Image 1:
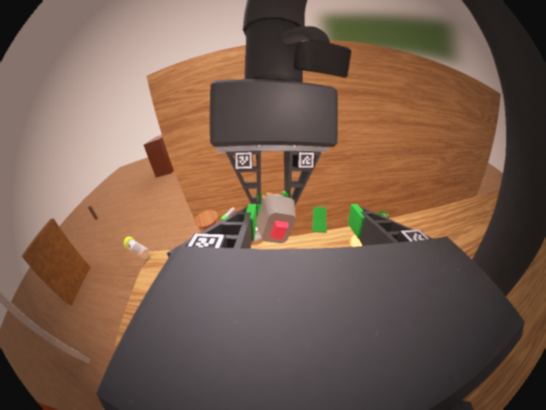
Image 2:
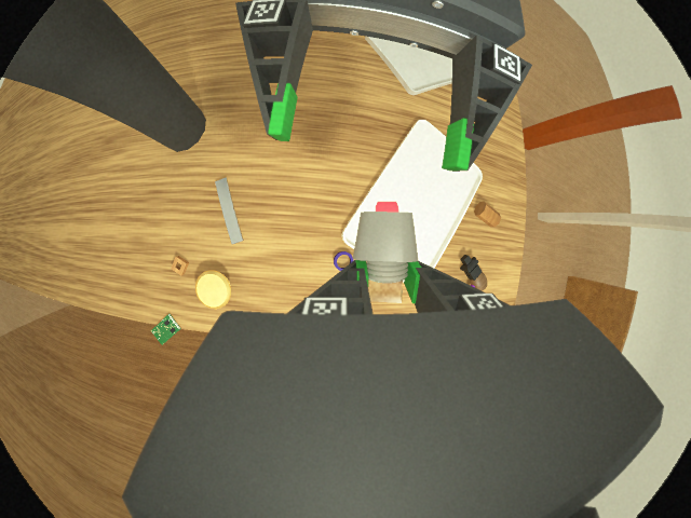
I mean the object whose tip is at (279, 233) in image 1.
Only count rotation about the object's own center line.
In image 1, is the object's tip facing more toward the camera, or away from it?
toward
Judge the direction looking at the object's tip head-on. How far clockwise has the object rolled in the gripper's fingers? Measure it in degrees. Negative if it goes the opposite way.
14
